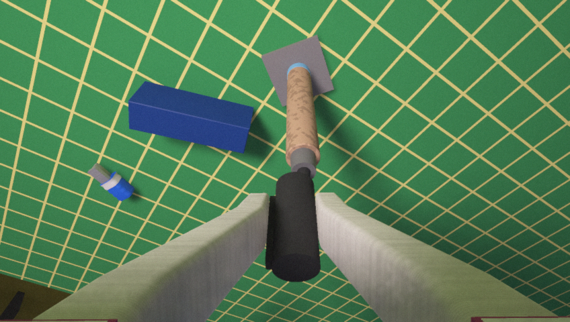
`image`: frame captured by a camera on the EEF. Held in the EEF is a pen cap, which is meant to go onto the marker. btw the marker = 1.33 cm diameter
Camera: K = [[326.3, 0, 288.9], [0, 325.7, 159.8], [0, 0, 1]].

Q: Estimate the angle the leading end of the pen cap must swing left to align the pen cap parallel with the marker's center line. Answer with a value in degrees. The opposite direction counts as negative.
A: 0
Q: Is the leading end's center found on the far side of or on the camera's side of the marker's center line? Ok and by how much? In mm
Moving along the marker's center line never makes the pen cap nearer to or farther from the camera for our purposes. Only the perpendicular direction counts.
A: 1.2 mm to the far side
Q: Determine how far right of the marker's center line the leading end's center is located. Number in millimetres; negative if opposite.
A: -4.4
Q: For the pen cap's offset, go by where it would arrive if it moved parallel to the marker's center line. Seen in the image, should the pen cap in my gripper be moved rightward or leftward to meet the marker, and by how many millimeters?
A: Rightward, 4.4 mm
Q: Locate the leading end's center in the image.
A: (295, 185)
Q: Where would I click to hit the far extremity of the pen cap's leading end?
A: (295, 199)
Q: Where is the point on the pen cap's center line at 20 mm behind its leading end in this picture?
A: (295, 218)
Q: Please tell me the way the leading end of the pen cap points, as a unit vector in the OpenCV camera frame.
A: [0.01, -0.62, 0.79]
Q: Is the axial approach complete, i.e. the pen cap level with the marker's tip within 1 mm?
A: yes
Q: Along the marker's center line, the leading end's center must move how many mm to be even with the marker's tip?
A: 0.8 mm
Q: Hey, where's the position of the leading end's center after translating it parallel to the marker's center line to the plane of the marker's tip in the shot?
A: (294, 184)
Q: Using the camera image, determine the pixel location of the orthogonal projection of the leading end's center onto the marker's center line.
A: (304, 183)
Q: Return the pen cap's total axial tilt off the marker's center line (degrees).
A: 1
